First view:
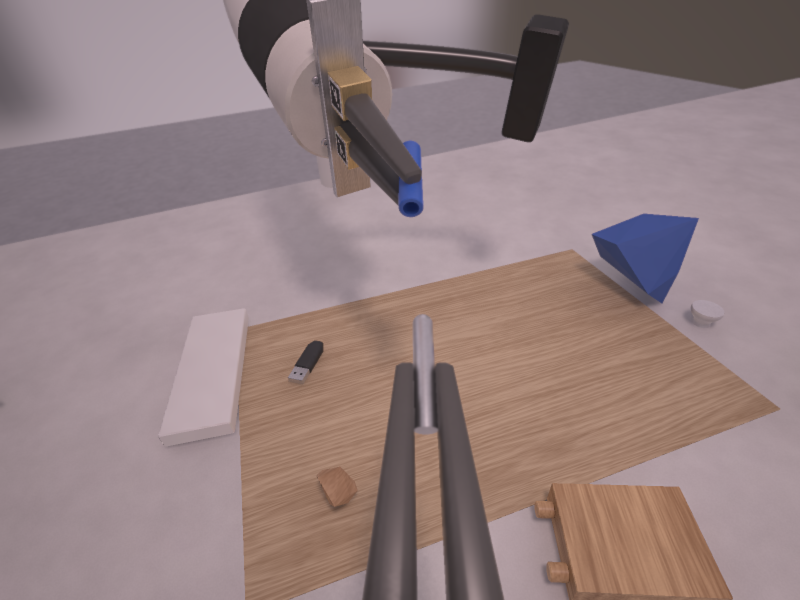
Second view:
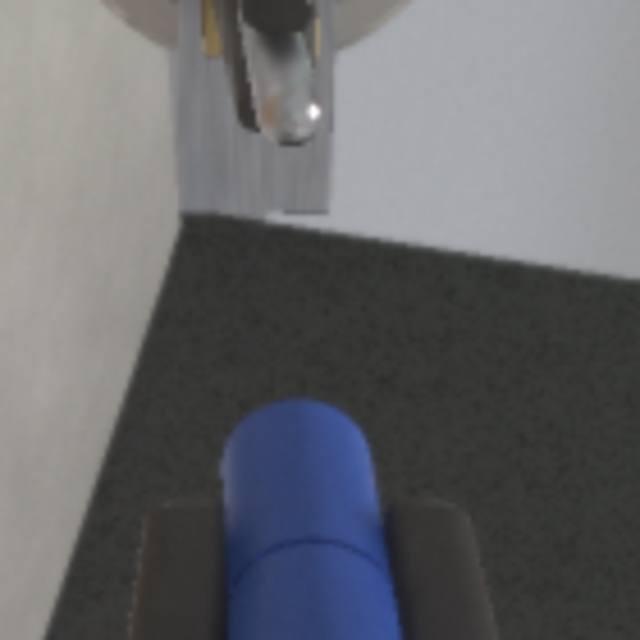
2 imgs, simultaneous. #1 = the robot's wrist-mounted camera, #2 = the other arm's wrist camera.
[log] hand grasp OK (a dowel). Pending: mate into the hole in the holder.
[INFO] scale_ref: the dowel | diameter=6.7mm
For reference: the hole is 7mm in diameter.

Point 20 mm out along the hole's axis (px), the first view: [411, 241]
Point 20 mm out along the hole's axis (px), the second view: [282, 331]
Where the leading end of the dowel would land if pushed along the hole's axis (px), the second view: [335, 425]
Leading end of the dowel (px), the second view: [292, 125]
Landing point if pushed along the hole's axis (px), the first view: [418, 203]
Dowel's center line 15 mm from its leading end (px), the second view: [280, 74]
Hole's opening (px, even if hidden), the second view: [295, 461]
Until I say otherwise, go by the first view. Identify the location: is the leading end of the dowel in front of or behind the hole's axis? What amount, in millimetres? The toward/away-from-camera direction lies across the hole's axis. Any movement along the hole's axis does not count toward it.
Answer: 2.5 mm in front
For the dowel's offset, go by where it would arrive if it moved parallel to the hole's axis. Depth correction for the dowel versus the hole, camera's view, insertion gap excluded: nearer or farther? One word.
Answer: farther
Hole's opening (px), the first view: [411, 208]
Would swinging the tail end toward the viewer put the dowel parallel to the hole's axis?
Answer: Yes
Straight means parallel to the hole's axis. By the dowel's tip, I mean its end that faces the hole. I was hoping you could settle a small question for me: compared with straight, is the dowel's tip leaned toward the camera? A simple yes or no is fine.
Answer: Yes
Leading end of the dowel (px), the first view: [422, 316]
